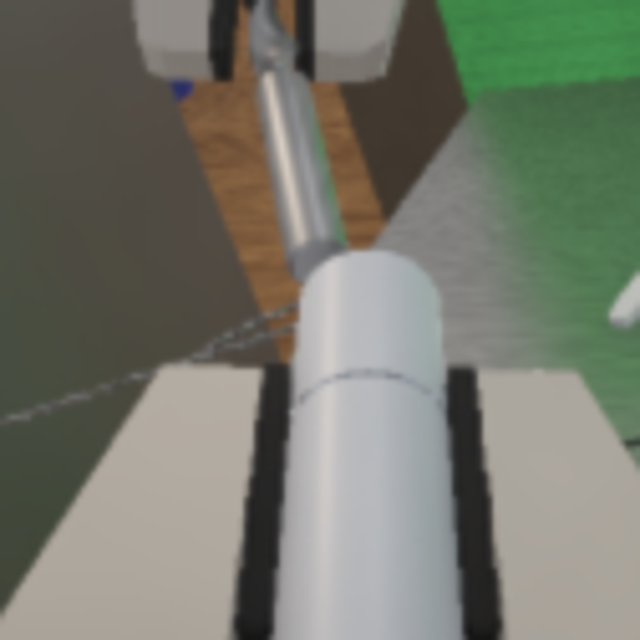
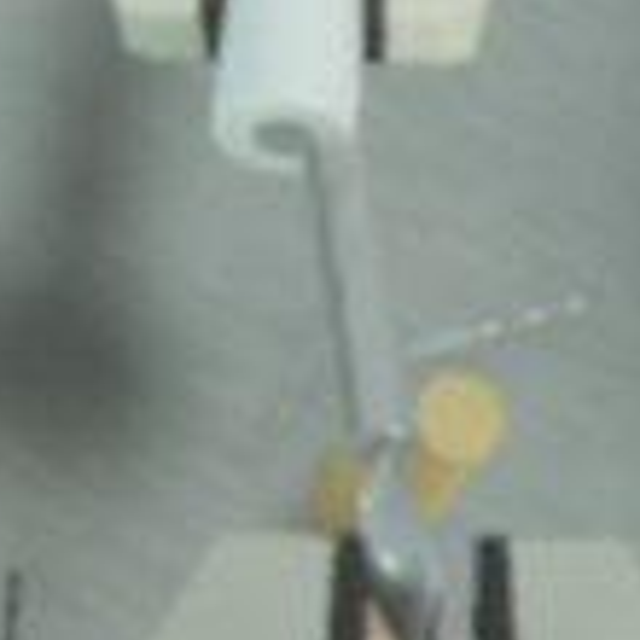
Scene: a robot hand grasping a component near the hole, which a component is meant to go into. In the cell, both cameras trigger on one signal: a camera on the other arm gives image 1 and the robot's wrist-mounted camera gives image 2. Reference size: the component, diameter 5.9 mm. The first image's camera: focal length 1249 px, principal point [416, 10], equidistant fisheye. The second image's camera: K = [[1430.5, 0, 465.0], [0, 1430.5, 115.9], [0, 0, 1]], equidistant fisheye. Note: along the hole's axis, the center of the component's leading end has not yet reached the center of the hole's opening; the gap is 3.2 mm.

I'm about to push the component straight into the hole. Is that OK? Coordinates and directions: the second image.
No. Tilt the component's back end 10° left and 10° away from the camera, pivoting on its leading end. Shift the component 4.4 mm left and 2.4 mm away from the camera. Then push it straight in.
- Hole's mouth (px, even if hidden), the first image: [369, 305]
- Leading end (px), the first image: [319, 266]
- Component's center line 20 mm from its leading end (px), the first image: [292, 135]
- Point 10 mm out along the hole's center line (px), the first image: [370, 244]
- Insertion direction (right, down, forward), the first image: [0.03, 0.39, -0.92]
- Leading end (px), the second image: [332, 158]
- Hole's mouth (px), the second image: [283, 138]
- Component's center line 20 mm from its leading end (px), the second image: [365, 356]
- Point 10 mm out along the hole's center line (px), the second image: [275, 238]
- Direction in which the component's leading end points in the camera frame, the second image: [-0.18, -0.74, 0.65]
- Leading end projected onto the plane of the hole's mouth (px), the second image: [334, 127]
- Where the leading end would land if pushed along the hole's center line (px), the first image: [318, 287]
